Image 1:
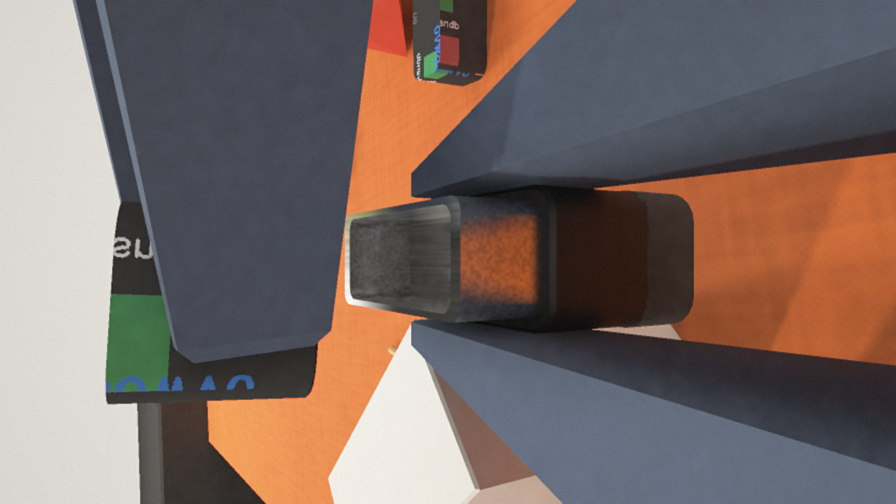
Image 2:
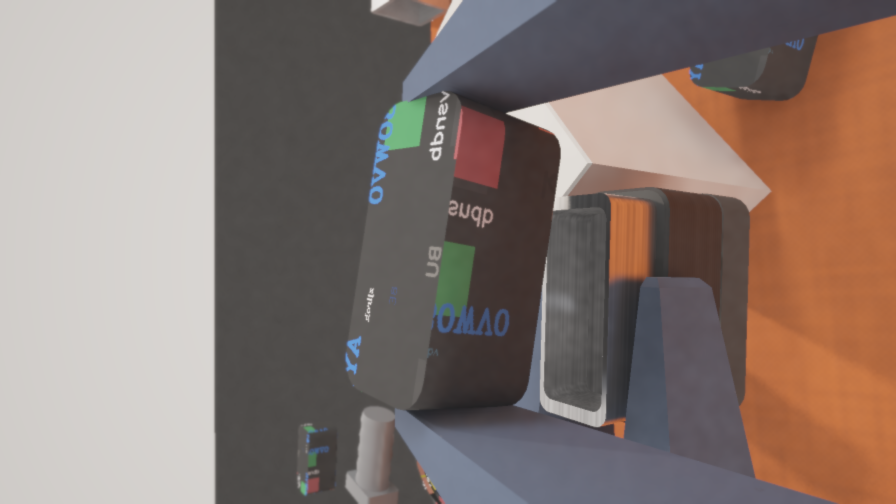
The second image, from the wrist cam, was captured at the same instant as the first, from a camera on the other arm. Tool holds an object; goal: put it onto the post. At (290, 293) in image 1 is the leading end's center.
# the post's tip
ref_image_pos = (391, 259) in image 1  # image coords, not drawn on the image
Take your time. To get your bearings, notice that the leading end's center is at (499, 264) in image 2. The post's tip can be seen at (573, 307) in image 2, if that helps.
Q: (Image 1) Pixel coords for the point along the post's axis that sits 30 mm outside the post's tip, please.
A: (157, 259)

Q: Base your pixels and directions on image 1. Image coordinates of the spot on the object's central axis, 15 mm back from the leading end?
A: (174, 288)

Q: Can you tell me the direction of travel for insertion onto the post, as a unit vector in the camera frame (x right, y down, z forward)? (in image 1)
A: [0.86, 0.00, 0.50]

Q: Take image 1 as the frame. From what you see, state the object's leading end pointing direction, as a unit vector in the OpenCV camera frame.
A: [0.91, 0.06, 0.40]

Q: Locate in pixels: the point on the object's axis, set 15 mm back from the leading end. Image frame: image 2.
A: (426, 251)

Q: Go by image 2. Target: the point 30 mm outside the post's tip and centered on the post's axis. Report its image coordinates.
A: (424, 313)

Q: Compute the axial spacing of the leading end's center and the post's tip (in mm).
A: 12.5 mm

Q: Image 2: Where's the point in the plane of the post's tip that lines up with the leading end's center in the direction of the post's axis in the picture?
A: (553, 264)

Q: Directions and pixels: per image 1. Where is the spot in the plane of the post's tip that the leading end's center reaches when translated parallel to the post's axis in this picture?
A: (372, 290)

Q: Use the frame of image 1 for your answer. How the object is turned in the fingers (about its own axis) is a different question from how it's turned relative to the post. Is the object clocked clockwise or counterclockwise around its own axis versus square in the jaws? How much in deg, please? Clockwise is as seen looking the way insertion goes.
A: Clockwise, 3°

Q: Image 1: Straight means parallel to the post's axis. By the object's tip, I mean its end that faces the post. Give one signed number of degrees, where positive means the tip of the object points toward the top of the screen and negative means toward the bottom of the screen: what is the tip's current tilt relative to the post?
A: -4

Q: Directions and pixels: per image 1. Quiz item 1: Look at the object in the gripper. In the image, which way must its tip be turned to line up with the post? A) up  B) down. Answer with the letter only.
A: A

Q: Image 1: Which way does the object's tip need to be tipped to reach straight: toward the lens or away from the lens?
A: Away from the lens, by 6°.

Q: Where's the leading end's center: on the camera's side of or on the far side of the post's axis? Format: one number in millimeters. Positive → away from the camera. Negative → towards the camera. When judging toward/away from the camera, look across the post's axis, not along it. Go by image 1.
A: +7.2

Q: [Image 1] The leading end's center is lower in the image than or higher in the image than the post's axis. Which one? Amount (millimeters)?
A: Lower, 4.6 mm

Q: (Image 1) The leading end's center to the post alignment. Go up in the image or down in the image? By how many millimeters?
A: Up, 4.6 mm

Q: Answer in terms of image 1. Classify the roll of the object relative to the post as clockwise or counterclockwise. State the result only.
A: Clockwise

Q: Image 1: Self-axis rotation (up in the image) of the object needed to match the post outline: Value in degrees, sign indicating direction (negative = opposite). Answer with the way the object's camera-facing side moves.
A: +3
